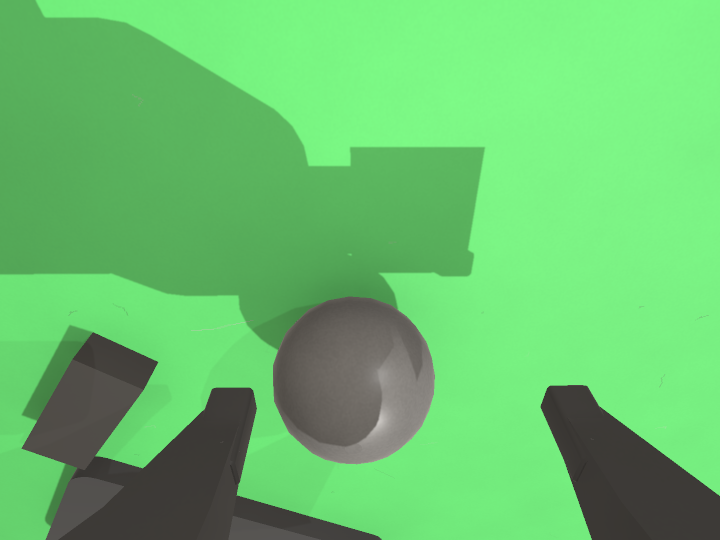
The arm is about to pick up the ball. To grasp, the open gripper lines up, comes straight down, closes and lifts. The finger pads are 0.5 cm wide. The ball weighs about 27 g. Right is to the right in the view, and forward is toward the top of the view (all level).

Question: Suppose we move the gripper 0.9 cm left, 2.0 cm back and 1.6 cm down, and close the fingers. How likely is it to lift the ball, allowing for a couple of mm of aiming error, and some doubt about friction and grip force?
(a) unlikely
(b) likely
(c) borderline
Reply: b

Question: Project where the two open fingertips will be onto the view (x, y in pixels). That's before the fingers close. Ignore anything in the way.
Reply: [243, 401] and [474, 399]
